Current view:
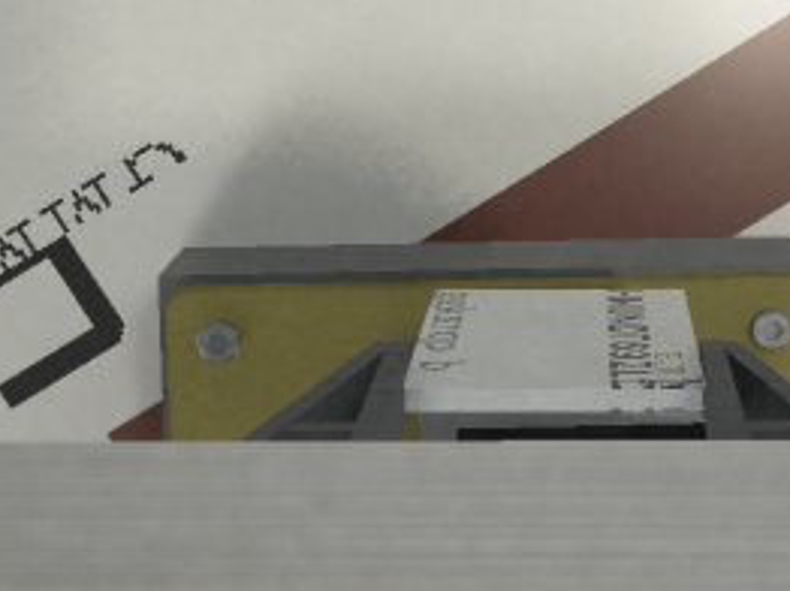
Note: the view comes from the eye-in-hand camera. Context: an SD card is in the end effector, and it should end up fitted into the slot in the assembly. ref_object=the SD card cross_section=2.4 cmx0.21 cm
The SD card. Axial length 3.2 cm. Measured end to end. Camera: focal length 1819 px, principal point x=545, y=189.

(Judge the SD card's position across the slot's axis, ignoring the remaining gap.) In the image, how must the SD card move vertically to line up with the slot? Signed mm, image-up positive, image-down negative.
-15 mm
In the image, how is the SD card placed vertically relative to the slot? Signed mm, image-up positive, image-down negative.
+15 mm
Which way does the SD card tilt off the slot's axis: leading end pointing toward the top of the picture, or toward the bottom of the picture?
up
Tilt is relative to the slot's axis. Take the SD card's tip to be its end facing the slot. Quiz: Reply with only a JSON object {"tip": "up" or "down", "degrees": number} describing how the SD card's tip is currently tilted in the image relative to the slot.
{"tip": "up", "degrees": 4}
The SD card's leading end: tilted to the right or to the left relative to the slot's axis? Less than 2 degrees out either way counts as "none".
right
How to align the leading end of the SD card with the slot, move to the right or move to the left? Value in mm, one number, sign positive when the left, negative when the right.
-3
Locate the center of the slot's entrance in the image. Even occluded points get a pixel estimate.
x=584, y=441
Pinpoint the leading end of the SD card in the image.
x=559, y=299
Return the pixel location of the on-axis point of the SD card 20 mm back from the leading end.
x=556, y=357
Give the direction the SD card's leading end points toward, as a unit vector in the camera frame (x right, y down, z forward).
[0.02, -0.19, 0.98]
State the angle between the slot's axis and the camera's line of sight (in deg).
15
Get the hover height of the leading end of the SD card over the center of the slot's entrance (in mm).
2
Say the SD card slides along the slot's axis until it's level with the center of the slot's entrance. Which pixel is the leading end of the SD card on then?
x=557, y=295
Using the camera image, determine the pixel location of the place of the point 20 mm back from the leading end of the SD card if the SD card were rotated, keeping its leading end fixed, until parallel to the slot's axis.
x=575, y=340
